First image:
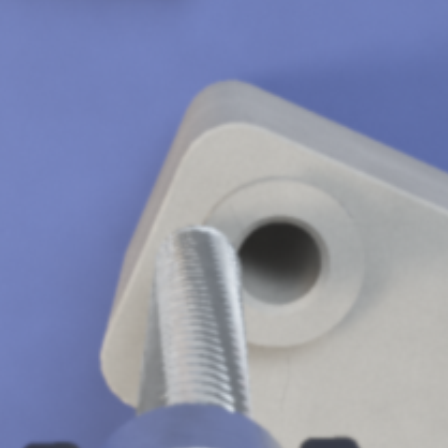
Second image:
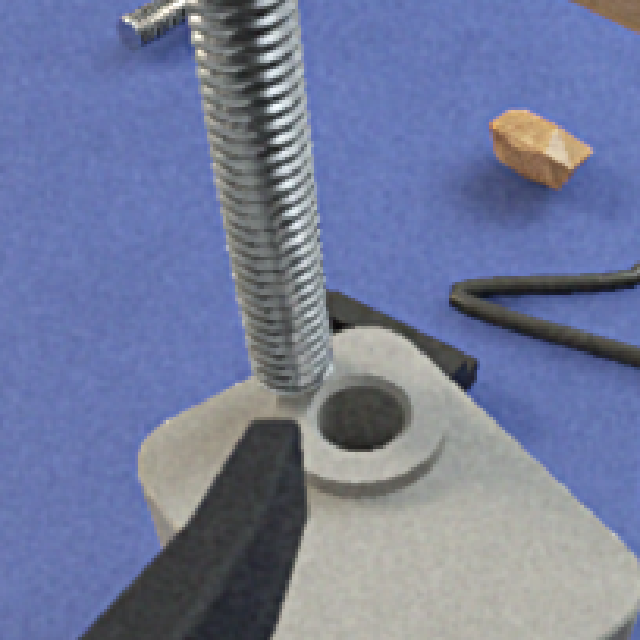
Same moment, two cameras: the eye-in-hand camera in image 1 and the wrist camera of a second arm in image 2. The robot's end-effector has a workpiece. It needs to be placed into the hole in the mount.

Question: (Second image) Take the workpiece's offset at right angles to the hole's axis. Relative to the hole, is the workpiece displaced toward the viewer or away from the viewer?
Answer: Away from the viewer
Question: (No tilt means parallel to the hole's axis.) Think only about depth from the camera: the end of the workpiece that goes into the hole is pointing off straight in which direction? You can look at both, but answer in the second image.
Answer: Away from the camera
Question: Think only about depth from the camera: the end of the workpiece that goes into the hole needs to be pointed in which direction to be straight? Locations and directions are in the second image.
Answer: Toward the camera
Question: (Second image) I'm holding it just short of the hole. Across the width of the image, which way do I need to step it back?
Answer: To the right.
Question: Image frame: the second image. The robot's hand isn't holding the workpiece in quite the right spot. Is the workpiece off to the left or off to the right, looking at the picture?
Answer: It's off to the left.
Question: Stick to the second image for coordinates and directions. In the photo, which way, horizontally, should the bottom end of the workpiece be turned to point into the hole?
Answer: Left
